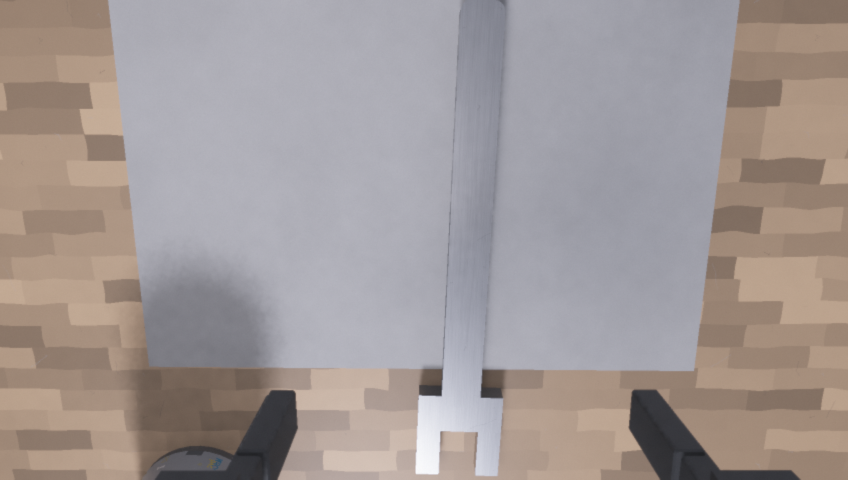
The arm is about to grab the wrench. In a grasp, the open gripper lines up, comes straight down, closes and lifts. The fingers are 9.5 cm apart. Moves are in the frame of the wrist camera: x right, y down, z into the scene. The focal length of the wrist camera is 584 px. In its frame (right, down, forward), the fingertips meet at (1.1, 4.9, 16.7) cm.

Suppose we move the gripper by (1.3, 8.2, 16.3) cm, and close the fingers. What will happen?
It swings in the fingers, since they grip too far from its center of mass.
